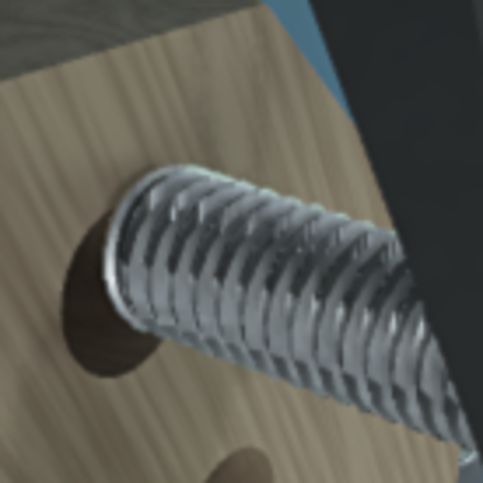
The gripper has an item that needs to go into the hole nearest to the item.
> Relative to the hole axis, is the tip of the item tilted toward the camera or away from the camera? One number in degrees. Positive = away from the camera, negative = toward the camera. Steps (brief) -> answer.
If it were straight, the item would be seen about 54° from end-on
It's seen about 49° from end-on
Its tail end leans 54 - 49 = 5° toward the camera, so its tip points away from the camera
So: 5

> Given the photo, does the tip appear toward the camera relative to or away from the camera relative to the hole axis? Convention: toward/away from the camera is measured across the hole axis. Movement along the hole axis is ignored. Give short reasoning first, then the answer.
Tip at (162, 246), hole at (125, 291)
Gap along the axis ≈ 1.9 mm
Pushed straight in, it lands at (149, 242)
Its miss has a component of 8.6 px away from the camera
Scale that way ≈ 5.59 px/mm
Offset = 8.6 / 5.59 = 1.5 mm
So: Away

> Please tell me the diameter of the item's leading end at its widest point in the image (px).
157 px

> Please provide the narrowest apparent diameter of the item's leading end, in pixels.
110 px

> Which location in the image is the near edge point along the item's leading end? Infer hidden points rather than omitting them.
(107, 226)

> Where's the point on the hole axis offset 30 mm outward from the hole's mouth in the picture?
(351, 367)

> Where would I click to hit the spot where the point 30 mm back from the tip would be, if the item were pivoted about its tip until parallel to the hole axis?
(389, 319)
